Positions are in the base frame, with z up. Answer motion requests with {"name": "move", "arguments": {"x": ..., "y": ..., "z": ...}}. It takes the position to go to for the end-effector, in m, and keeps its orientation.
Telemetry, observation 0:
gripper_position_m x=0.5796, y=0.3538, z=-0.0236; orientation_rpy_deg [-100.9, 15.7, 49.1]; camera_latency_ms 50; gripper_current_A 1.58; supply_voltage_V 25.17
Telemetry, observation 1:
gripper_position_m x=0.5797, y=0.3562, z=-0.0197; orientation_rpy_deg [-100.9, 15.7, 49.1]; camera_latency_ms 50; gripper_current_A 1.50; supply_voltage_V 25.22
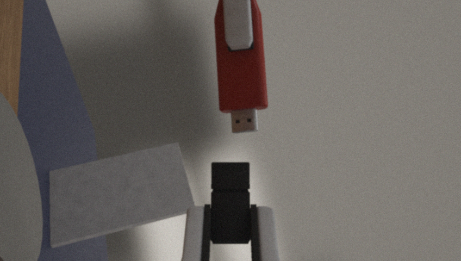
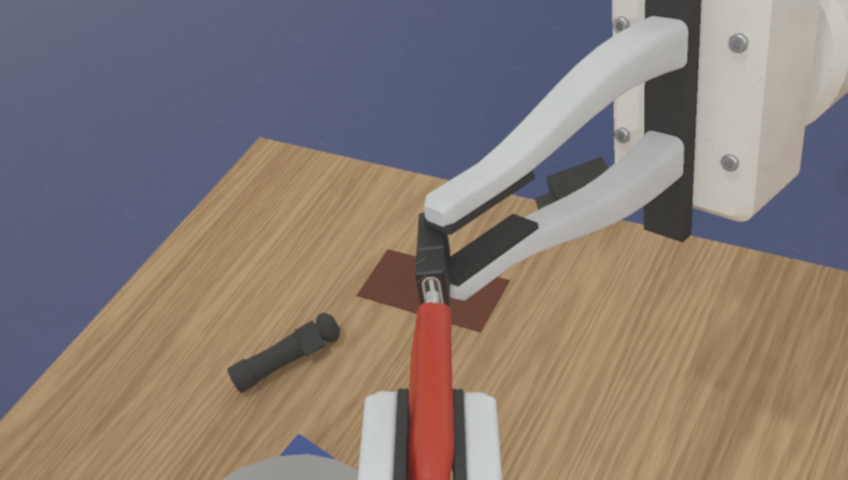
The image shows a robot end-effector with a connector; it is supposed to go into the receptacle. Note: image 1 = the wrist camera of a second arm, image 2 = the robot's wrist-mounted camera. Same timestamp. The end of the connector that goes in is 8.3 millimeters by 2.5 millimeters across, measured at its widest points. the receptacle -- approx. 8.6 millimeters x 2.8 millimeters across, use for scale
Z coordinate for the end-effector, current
-0.0197 m
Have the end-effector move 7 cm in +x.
{"name": "move", "arguments": {"x": 0.6497, "y": 0.3562, "z": -0.0197}}
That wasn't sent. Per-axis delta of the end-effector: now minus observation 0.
x=0.0001, y=0.0024, z=0.0039
